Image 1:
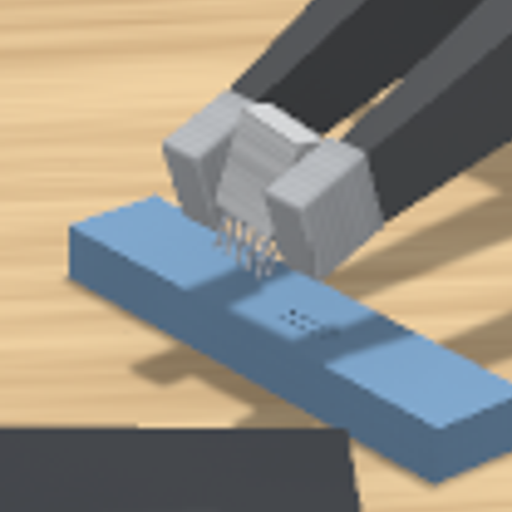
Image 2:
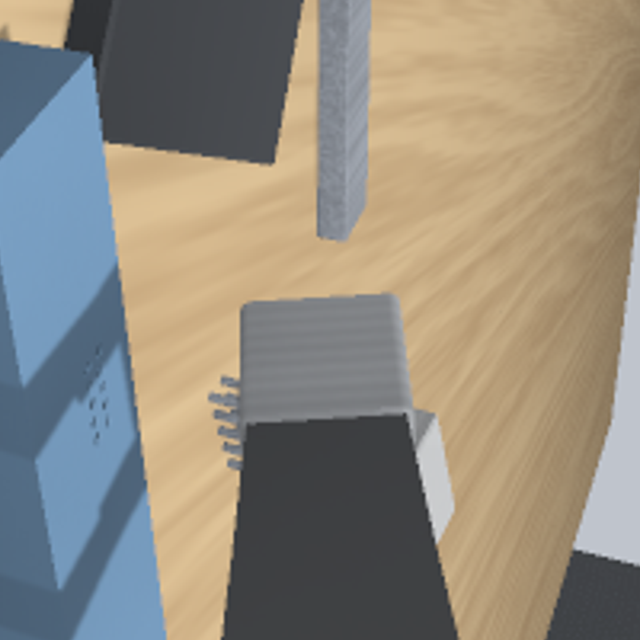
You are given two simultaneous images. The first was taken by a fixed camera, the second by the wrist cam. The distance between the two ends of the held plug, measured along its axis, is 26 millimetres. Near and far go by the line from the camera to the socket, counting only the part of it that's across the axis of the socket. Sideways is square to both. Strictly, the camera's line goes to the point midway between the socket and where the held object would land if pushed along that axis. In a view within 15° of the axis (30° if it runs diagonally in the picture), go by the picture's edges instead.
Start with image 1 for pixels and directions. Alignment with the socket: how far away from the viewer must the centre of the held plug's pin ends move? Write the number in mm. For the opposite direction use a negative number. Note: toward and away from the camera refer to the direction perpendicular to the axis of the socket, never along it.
-0.8
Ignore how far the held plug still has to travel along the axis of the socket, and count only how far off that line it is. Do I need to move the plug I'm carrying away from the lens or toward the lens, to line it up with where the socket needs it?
I need to move it toward the lens.
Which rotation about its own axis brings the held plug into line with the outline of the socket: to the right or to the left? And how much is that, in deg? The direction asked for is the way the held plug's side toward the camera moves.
2 degrees left
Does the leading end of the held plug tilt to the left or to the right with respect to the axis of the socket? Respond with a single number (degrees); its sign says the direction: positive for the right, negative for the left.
-13
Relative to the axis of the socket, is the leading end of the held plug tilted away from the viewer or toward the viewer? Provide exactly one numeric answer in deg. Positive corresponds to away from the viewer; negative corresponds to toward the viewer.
-1
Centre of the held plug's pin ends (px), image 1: (242, 260)
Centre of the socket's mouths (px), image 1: (307, 325)
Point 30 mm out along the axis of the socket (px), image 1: (316, 163)
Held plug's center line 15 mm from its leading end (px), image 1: (265, 181)
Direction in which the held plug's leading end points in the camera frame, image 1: [-0.24, 0.88, 0.41]
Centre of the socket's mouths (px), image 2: (98, 395)
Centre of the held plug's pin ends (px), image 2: (225, 421)
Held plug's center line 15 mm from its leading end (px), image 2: (342, 456)
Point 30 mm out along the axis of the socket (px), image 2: (364, 461)
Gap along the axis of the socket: 11.1 mm
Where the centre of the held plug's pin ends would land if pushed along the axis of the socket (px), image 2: (136, 399)
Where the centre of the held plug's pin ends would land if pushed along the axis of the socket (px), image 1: (239, 319)
